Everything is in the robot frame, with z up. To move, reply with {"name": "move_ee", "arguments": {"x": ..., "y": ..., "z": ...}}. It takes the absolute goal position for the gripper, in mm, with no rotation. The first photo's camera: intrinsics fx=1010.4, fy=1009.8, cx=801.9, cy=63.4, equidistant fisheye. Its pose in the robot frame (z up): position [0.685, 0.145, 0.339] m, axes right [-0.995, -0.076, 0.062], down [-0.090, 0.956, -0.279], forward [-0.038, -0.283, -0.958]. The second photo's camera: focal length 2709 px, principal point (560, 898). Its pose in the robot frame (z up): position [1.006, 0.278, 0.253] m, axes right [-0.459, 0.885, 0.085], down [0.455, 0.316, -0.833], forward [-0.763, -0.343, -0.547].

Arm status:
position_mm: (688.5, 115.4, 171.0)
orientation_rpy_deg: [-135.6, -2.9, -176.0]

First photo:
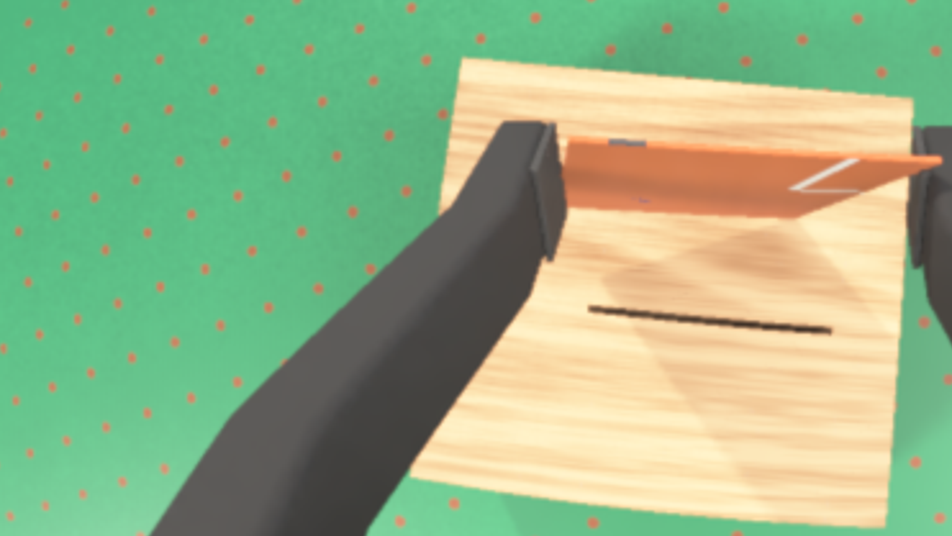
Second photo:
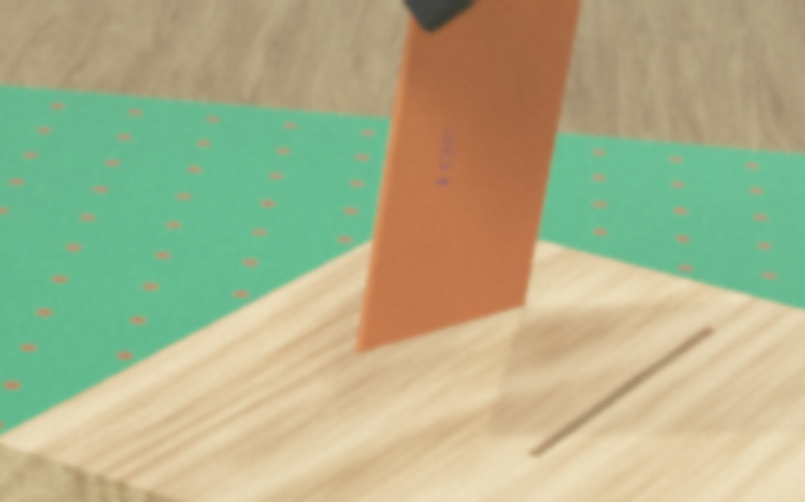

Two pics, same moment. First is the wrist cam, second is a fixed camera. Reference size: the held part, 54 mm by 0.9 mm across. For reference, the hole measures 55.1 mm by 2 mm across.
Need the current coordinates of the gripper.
(688.5, 115.4, 171.0)

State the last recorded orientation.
[-135.6, -2.9, -176.0]

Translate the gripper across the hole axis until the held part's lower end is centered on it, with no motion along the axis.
{"name": "move_ee", "arguments": {"x": 679.3, "y": 138.7, "z": 171.0}}

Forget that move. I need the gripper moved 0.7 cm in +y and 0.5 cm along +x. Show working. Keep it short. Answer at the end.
Now at (688.5, 115.4, 171.0)
Move by (5.0, 7.0, 0.0)
x: 688.5 + 5.0 = 693.5
y: 115.4 + 7.0 = 122.4
z: 171.0 + 0.0 = 171.0
=> {"name": "move_ee", "arguments": {"x": 693.5, "y": 122.4, "z": 171.0}}
